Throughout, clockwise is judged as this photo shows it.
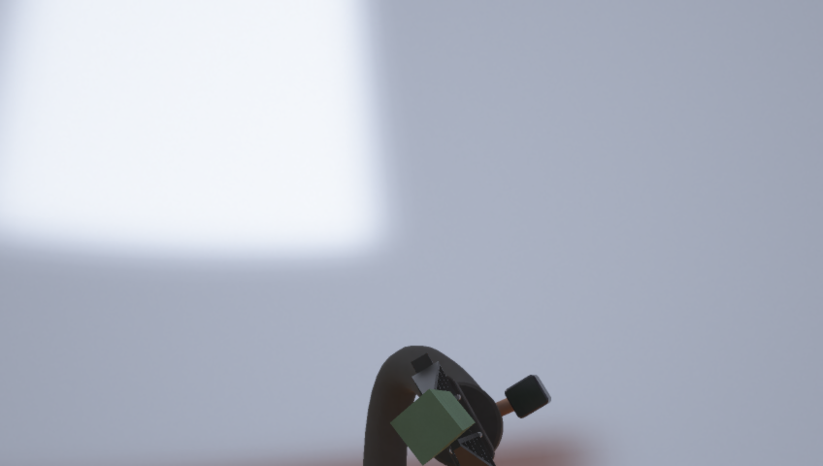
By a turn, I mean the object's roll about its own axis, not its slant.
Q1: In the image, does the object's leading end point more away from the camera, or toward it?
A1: Toward
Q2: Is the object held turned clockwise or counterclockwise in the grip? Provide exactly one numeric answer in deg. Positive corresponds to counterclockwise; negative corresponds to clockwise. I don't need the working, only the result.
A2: 10.2
